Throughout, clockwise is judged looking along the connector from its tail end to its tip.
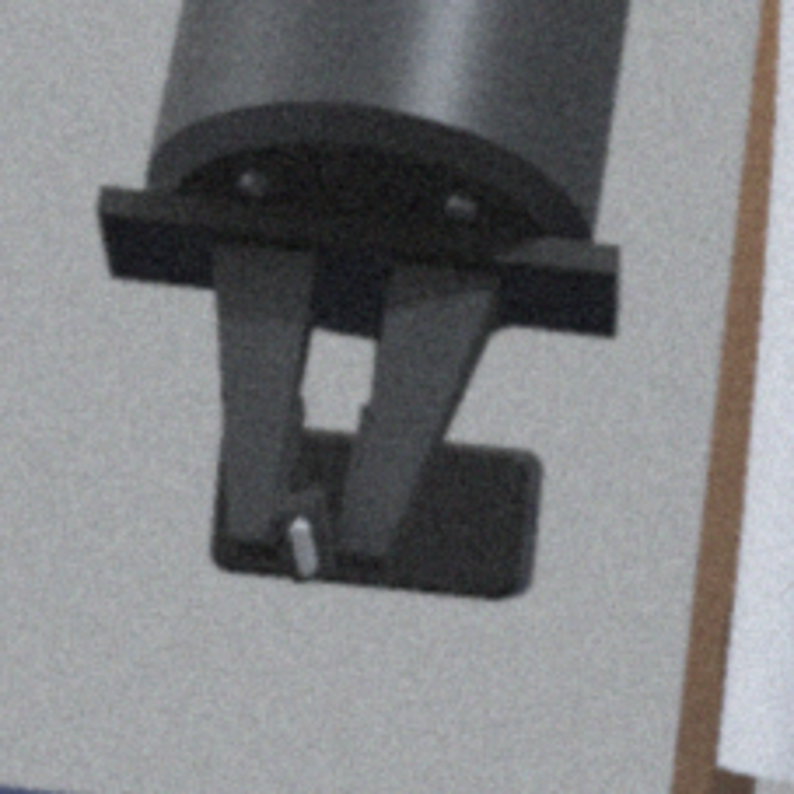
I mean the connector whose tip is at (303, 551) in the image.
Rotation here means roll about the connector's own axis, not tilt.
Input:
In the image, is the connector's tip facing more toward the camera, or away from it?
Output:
toward

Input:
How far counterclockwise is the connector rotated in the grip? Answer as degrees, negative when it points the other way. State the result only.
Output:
-18

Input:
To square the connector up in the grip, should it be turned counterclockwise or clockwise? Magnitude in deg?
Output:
18° counterclockwise
